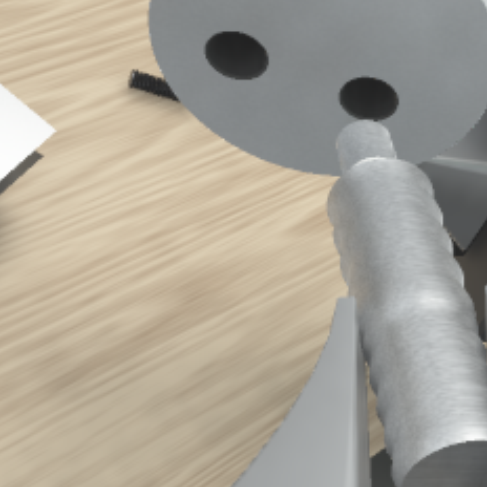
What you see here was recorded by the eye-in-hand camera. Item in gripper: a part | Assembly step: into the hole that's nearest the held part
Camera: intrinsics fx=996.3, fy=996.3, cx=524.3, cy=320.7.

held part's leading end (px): [363, 141]
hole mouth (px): [368, 99]
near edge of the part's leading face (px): [364, 120]
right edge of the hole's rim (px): [395, 103]
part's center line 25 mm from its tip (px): [394, 248]
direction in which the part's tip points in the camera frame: [-0.28, -0.71, 0.65]
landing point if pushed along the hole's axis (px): [368, 92]
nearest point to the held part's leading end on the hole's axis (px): [363, 148]
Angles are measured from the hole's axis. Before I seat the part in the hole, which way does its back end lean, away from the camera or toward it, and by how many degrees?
Toward the camera, by 10 degrees.
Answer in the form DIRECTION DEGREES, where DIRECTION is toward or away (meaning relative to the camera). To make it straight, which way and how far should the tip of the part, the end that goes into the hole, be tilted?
toward 10
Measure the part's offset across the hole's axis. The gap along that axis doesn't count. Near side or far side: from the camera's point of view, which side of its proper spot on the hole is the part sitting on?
Near side
